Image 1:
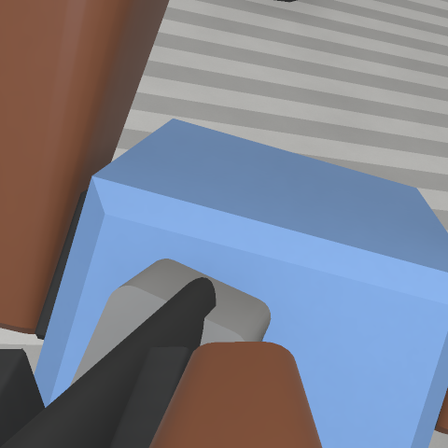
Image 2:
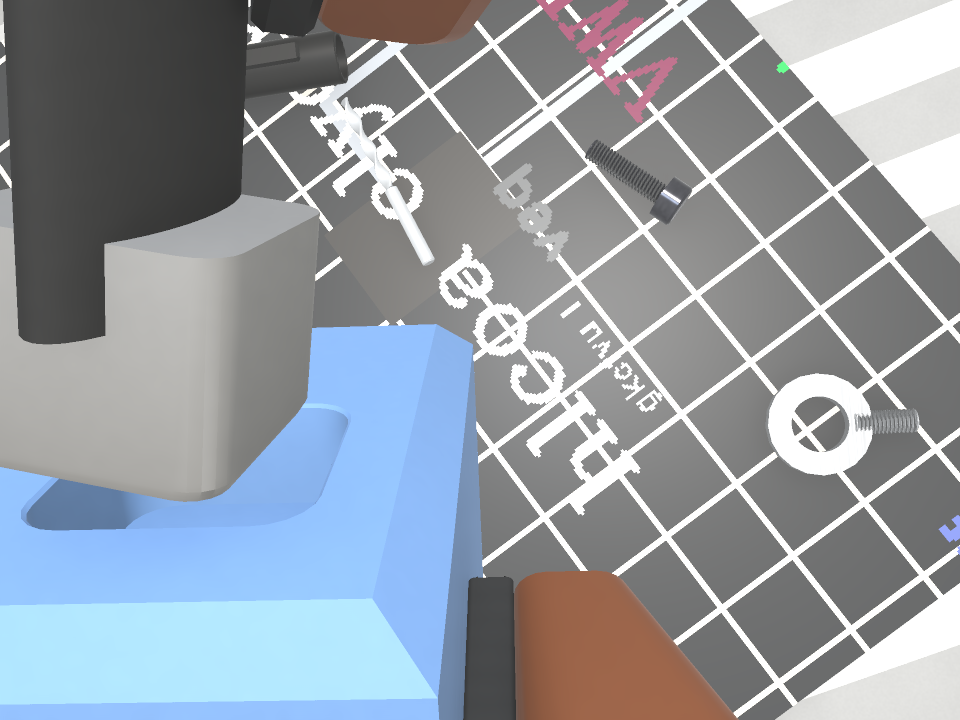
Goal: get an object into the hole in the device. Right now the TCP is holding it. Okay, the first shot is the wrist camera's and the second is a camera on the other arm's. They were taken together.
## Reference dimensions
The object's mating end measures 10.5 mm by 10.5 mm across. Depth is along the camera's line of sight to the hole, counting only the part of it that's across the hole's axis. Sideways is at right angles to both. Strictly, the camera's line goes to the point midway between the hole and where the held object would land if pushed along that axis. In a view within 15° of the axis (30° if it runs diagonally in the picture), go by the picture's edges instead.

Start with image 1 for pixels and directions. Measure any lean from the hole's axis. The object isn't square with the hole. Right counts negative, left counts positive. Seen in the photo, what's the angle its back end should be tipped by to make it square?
-10°
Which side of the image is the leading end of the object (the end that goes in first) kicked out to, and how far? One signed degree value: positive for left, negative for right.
-10°
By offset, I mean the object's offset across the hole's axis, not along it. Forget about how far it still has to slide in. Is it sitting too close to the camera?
Yes
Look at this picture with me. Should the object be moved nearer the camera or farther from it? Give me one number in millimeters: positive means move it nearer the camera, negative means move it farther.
-4 mm
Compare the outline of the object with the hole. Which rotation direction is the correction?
Counterclockwise
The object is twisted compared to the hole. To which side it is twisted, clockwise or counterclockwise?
Clockwise
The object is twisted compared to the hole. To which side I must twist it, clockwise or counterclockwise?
Counterclockwise
